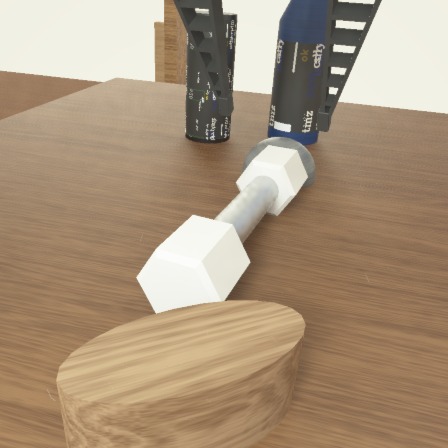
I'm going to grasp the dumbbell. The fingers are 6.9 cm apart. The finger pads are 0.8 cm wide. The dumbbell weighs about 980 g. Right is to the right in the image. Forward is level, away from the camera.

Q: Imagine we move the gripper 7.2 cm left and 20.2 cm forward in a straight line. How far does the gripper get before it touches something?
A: About 18.9 cm
